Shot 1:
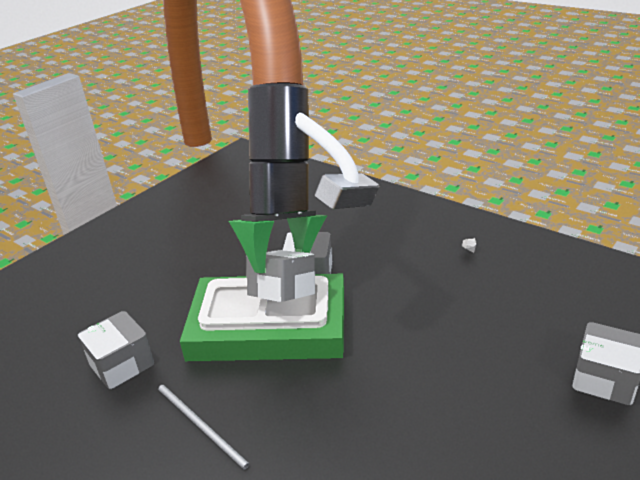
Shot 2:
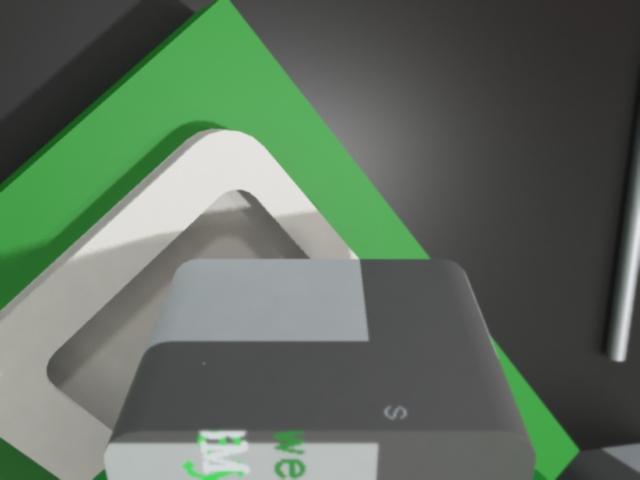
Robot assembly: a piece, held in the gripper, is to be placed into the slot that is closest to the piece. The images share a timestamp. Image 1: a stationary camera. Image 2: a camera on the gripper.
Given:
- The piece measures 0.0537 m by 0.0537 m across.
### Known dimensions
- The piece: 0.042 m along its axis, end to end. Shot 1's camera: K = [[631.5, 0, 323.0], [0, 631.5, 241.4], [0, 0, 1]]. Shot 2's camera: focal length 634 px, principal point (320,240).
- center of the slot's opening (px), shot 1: (291,299)
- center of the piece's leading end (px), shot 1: (281,294)
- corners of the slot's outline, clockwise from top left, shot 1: (269,284), (317,283), (315,315), (264,316)
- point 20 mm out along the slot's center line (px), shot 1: (290,284)
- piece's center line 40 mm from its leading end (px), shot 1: (280,256)
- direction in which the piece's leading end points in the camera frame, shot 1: [0.01, 0.99, 0.13]
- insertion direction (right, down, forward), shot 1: [0.07, 0.82, 0.57]
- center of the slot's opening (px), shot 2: (230,357)
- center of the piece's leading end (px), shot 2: (319,376)
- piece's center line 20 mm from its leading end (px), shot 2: (319,453)
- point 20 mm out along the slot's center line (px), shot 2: (258,396)
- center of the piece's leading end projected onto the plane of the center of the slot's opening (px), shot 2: (291,347)
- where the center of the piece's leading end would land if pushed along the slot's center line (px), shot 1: (282,306)

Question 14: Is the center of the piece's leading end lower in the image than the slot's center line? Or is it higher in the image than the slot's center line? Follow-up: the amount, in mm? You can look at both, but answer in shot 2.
higher, 0.1 mm

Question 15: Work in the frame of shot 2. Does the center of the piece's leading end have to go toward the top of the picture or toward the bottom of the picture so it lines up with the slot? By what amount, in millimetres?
down, 0.1 mm

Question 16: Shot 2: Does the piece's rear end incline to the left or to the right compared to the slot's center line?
left

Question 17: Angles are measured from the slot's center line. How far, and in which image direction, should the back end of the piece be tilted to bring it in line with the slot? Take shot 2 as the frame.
22° to the right

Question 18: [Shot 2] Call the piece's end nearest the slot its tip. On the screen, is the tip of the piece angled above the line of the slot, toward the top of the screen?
Yes

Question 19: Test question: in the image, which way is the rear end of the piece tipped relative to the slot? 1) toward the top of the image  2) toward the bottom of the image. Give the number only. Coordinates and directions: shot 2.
2

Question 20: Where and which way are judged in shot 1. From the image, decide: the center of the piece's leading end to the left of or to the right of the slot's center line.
left

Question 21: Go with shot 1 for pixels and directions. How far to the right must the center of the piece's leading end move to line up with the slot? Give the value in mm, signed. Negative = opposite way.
10.7
